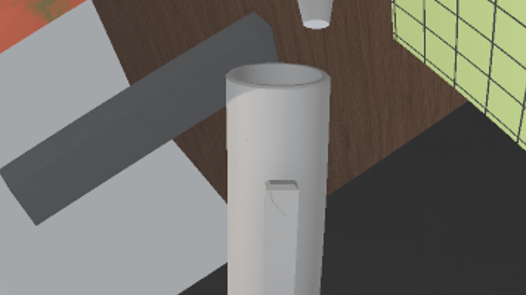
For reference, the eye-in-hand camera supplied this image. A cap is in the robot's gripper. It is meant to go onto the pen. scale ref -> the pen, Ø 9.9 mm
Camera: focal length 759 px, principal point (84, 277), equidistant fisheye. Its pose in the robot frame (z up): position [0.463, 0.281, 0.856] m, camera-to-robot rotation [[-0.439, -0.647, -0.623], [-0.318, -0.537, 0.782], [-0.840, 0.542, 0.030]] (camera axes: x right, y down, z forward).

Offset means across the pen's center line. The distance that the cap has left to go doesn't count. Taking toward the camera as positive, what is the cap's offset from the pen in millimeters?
-5.7 mm

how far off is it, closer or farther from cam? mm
farther, 5.7 mm

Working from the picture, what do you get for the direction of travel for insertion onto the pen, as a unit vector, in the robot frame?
[0.62, 0.53, -0.57]

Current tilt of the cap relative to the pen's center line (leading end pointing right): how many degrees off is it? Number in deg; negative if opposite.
1

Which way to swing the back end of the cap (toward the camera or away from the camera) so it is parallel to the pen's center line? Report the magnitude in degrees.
Toward, 30 degrees

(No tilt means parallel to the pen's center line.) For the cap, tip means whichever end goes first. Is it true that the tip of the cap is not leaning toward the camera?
No

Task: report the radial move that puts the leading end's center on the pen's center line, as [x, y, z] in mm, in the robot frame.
[3.0, -6.2, -2.6]

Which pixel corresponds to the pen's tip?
(316, 24)

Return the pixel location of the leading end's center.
(277, 73)

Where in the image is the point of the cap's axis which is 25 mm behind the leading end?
(274, 260)

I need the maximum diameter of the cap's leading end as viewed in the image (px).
104 px

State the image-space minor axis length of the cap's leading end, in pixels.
24 px

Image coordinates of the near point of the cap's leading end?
(276, 86)

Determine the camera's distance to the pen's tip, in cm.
8.8 cm

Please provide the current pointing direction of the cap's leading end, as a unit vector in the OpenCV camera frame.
[-0.08, -0.88, -0.48]

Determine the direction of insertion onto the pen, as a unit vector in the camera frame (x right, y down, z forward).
[0.04, -1.00, 0.01]

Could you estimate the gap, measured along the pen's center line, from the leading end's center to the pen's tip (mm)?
4.2 mm

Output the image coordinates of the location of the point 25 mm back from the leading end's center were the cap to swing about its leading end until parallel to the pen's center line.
(275, 285)

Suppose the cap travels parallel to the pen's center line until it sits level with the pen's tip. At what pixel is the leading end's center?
(277, 40)

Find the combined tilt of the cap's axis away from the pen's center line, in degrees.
30 degrees
